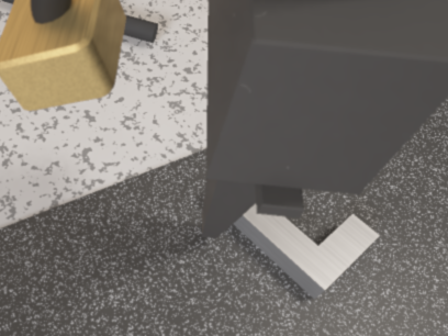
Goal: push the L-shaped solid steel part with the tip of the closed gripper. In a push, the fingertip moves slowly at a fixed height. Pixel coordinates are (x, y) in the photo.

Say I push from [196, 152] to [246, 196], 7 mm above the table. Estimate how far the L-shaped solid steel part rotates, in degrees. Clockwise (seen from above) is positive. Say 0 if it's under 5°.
0
